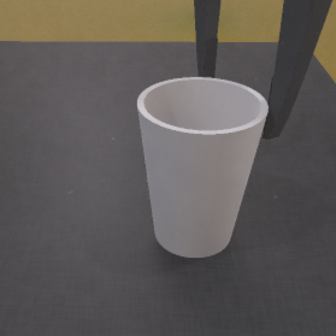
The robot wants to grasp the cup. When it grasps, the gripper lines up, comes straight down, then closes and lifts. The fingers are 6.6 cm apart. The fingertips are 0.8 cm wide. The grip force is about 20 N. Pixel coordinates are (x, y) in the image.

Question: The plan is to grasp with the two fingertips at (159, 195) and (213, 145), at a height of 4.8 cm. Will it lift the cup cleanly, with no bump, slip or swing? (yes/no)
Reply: no
